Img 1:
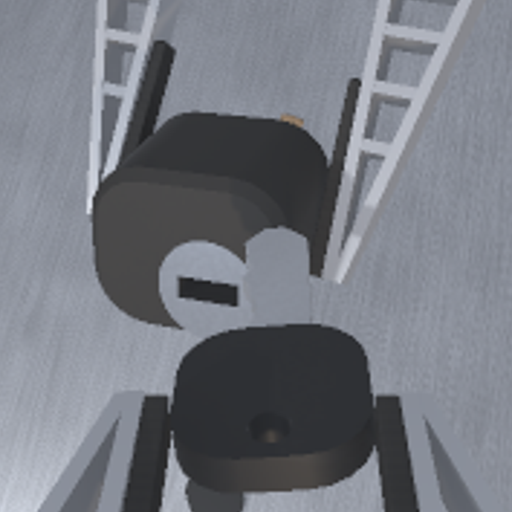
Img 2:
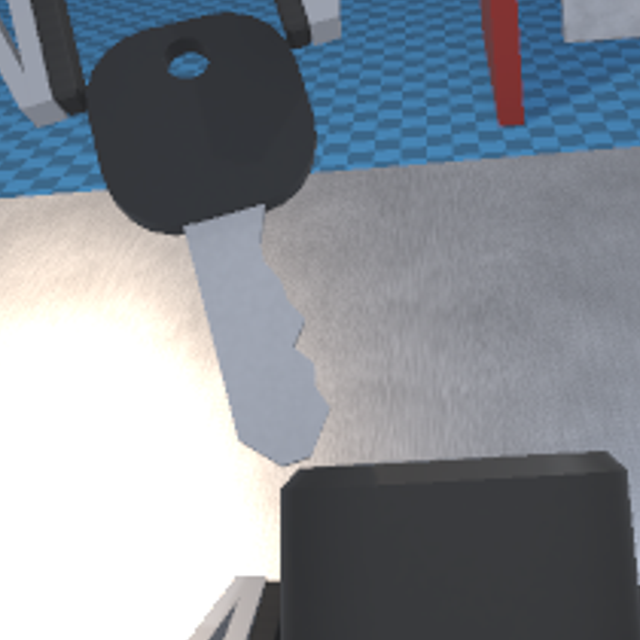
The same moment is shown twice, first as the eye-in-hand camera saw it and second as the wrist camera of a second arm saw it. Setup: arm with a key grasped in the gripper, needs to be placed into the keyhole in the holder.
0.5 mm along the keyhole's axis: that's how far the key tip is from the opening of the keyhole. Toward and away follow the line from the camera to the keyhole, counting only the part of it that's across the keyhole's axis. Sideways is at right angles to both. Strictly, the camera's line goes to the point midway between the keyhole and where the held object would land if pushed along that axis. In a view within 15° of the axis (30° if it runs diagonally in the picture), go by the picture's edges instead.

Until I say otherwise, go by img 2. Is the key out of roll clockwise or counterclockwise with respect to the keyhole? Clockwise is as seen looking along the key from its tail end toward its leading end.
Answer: counterclockwise

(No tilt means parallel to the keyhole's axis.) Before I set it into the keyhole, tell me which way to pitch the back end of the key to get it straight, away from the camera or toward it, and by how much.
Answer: Toward the camera by 2.5°

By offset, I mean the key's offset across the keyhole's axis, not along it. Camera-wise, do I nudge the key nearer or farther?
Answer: farther

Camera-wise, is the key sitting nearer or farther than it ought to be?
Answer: nearer

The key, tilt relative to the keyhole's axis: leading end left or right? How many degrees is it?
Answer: right, 15.9°

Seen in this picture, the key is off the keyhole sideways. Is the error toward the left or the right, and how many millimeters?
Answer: Toward the left, 9.8 mm

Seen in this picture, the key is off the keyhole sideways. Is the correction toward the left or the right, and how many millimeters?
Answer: Toward the right, 9.8 mm
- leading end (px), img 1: (276, 236)
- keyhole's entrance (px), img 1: (207, 291)
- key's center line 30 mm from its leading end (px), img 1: (273, 400)
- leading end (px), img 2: (296, 461)
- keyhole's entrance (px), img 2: (414, 461)
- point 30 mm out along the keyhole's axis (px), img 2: (402, 133)
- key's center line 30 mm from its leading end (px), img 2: (204, 122)
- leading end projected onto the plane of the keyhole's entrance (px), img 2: (296, 468)
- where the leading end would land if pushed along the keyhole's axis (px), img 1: (277, 235)

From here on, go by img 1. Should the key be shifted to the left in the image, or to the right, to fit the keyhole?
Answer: It should be shifted to the left.

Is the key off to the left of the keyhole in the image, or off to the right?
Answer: It's off to the right.
